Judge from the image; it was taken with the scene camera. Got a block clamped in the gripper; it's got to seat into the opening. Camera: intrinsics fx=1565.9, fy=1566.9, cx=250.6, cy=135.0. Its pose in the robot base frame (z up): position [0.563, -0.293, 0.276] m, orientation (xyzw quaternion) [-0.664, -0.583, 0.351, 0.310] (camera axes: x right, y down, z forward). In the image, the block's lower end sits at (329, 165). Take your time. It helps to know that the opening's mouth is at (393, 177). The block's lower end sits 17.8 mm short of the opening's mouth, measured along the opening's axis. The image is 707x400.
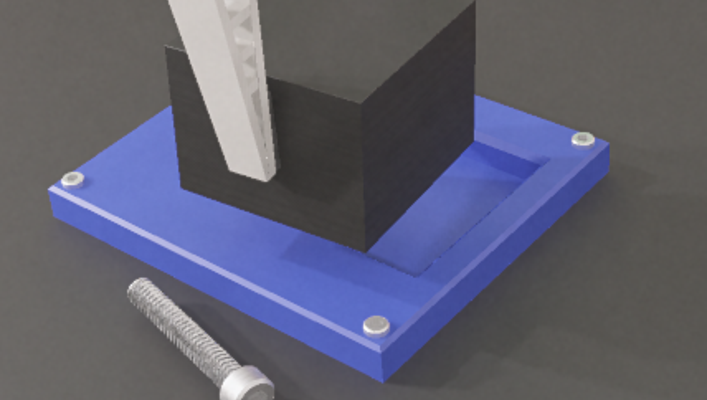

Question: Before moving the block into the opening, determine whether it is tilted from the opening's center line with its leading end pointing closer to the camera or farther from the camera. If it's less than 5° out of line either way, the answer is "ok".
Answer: ok

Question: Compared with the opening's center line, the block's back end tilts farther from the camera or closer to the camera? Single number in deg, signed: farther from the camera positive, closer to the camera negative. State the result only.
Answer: 1.3

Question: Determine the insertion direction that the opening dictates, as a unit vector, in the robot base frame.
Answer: [0.00, 0.00, -1.00]

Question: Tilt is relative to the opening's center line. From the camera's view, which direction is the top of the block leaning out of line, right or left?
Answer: Right

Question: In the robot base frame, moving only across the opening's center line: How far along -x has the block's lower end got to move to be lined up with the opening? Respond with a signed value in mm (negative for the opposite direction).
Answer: 14.8

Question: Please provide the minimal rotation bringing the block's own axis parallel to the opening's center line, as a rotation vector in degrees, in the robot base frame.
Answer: [2, 1, 0]

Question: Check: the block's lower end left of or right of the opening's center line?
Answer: Left

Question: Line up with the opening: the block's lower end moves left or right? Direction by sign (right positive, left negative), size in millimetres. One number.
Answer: 17.4

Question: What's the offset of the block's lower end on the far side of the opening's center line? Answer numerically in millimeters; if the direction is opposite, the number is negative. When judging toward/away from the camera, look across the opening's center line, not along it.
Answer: -16.3

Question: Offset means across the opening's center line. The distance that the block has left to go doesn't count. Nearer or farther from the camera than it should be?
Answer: nearer

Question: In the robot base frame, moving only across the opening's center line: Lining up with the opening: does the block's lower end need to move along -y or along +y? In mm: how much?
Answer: 18.7 mm +y

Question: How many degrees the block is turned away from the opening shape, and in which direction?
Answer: 7.1° counterclockwise

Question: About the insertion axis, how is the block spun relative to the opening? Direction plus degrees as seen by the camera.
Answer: CCW 7.1°
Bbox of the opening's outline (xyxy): [244, 97, 541, 271]
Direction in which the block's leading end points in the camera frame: [0.07, 0.84, 0.54]
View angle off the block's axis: 55.8°
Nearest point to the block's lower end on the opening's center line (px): (389, 126)
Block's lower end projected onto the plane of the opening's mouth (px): (334, 217)
